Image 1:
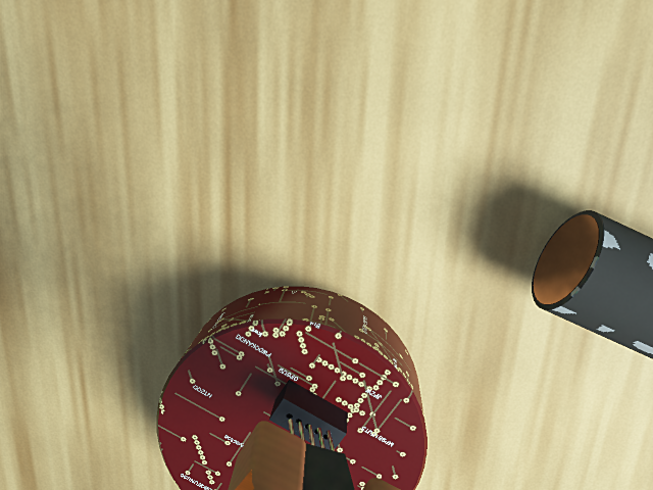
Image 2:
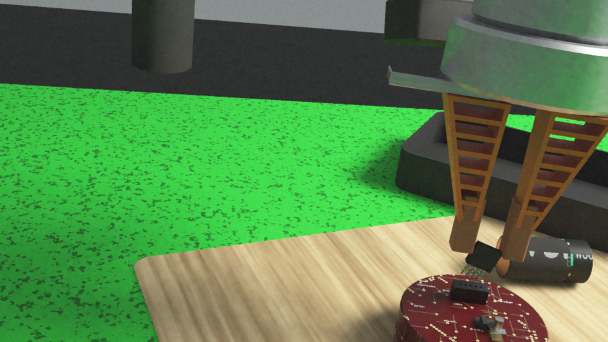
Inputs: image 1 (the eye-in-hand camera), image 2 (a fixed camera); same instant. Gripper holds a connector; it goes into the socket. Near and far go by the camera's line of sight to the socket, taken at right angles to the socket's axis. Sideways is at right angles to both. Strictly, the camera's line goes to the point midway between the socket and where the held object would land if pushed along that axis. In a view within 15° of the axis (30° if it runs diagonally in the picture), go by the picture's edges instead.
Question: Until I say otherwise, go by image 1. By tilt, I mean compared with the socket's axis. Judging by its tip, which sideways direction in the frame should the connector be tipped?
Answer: Right

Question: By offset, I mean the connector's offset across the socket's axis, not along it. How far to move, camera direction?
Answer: 2.8 mm away from the camera.

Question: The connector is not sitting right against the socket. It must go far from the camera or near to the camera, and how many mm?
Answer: Far from the camera, by 2.8 mm.

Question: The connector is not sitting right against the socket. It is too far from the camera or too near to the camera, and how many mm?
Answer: Too near to the camera, by 2.8 mm.

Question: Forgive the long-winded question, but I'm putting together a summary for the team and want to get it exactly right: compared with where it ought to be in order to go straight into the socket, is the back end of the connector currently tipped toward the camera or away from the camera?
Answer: Away

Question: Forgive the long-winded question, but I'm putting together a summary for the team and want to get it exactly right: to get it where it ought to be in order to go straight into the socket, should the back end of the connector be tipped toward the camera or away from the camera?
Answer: Toward
